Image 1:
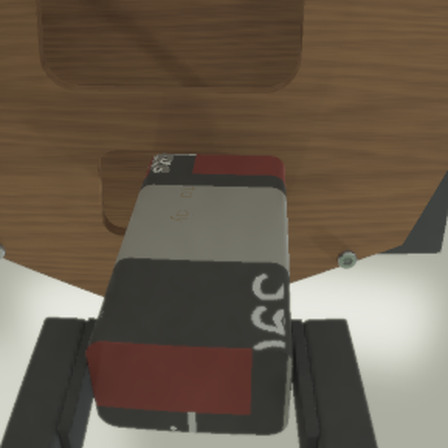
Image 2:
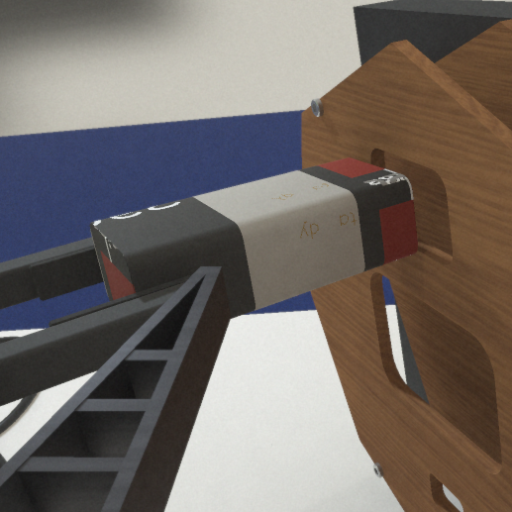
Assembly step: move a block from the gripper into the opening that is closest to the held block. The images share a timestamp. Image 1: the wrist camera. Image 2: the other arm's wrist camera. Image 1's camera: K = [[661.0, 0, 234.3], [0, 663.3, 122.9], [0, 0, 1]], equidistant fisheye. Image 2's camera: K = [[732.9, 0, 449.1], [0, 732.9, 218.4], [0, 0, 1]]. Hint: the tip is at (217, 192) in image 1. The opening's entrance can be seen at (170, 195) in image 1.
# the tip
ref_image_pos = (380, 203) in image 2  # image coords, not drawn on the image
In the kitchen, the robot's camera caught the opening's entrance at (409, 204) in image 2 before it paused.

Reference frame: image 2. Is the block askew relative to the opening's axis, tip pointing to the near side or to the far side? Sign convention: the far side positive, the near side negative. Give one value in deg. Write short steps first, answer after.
If it were straight, the block would be seen about 65° from end-on
It's seen about 62° from end-on
Its back end leans 65 - 62 = 3° to the near side, so its tip points to the far side
So: 3
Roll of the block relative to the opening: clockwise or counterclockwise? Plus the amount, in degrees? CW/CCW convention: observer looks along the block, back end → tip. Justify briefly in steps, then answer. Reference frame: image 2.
Across its tip, its midline runs from (375, 165) to (384, 240)
Matched to the opening, that would run from (376, 165) to (384, 240)
So it's rolled about 1° counterclockwise
So: 1 deg counterclockwise
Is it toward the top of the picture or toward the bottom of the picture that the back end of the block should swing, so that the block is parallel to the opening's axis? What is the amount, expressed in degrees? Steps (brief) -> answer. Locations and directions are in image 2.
Tip at (380, 203)
50 mm back along its center line: (222, 251)
If it were straight, that would be at (220, 254)
The difference has a component of 2.5 px toward the top of the picture
At about 3.7 px/mm, that's 2.5 / 3.7 = 0.7 mm
Its back end leans asin(0.7 / 50) = 1° that way, so its tip points toward the bottom of the picture
So: 1 deg down
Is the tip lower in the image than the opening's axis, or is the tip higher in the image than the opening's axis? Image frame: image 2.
Higher
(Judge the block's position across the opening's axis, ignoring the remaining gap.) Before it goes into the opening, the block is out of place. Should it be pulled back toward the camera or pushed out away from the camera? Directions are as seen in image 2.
Pulled back
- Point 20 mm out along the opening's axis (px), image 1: (164, 230)
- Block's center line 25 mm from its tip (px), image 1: (210, 241)
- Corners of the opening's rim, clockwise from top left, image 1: (96, 149), (244, 152), (241, 238), (102, 235)
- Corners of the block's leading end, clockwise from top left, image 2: (344, 155), (411, 177), (419, 257), (353, 226)
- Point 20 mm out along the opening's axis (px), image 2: (348, 224)
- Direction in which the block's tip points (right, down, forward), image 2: [0.79, -0.26, 0.55]
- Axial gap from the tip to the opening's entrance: 2.6 mm
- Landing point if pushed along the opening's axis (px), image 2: (387, 201)
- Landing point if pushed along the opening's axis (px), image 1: (217, 188)
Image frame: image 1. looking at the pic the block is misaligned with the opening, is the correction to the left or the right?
to the left
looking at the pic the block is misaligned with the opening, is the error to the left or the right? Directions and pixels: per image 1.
to the right
